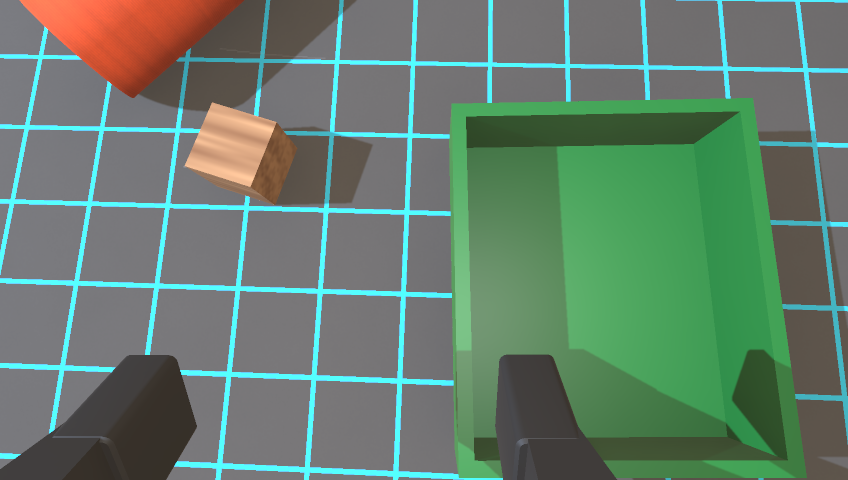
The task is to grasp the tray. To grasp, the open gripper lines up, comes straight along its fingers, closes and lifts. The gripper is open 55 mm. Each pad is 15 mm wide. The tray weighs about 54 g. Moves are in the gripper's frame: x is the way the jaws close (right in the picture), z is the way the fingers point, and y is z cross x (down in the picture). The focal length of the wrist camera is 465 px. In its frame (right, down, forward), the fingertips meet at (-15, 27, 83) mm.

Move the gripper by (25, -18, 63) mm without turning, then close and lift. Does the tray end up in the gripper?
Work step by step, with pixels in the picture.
Open fingertips: (366, 185) and (560, 183)
Their height above the table: 25 mm
Way in: clear.
The fingers overlap it by 7 mm from their tips.
Width at the pads: 3 mm
Once gripped, the pads press on it head-on.
Weight: about 54 g
Center of mass: (592, 281)
The pads can hold that.
Answer: Yes

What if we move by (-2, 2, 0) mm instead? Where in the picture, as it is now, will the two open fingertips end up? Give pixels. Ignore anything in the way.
(178, 399) and (484, 399)

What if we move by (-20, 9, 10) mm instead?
(126, 388) and (389, 388)

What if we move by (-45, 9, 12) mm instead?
(16, 386) and (272, 386)

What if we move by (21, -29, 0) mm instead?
(279, 243) and (646, 240)
